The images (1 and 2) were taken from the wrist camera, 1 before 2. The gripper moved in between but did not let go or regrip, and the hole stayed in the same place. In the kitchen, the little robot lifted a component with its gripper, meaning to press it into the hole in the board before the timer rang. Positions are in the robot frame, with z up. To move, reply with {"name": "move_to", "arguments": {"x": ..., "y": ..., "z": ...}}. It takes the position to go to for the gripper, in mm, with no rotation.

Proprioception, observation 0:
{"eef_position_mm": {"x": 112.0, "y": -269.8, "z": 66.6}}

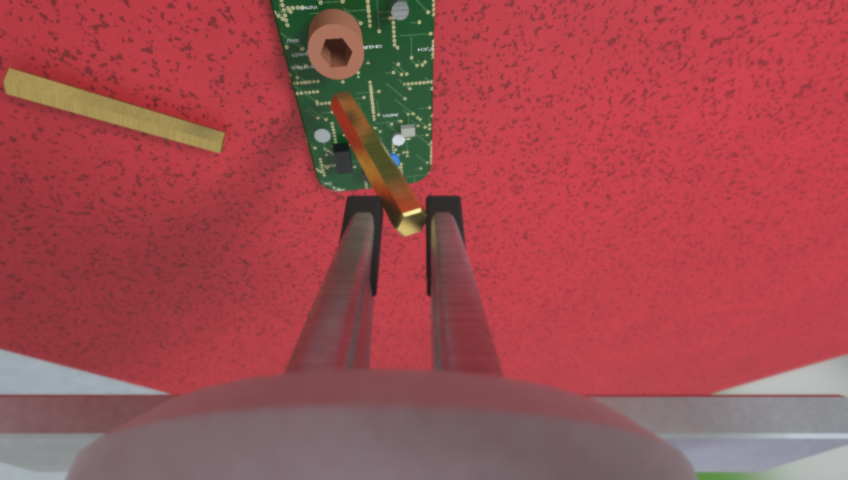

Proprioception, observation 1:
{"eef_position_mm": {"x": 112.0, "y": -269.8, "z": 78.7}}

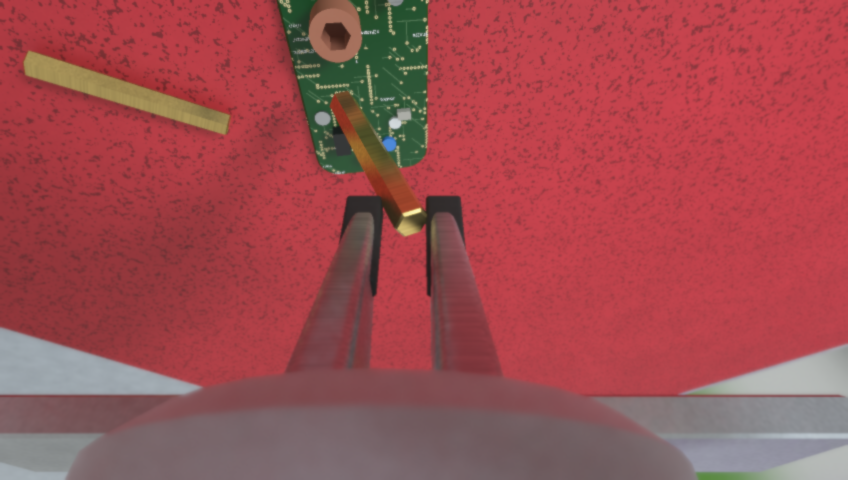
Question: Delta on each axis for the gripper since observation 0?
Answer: {"x": 0.0, "y": 0.0, "z": 12.1}
